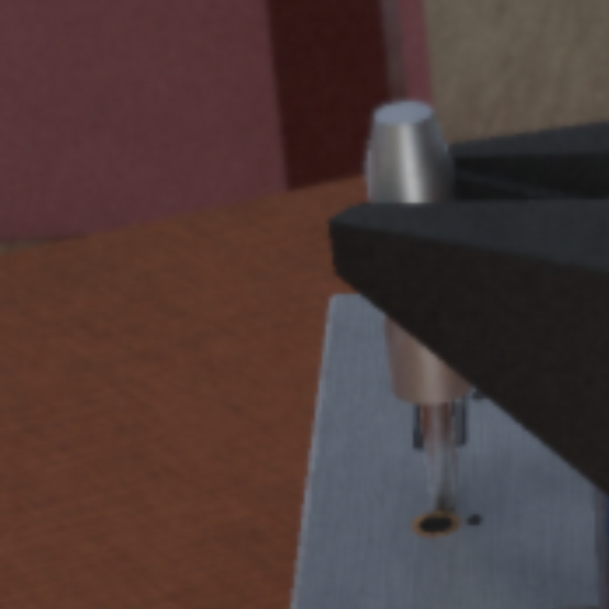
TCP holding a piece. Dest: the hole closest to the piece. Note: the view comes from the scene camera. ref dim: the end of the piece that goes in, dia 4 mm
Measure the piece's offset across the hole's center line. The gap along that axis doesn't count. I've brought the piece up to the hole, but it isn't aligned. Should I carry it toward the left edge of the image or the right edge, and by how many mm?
The left edge, 2 mm
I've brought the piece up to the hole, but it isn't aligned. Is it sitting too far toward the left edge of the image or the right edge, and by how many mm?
The right edge, 2 mm
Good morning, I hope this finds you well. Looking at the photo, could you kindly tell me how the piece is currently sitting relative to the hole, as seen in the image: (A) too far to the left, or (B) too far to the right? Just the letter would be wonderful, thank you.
B
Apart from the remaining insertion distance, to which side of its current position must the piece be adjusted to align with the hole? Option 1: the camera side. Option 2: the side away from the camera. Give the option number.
1
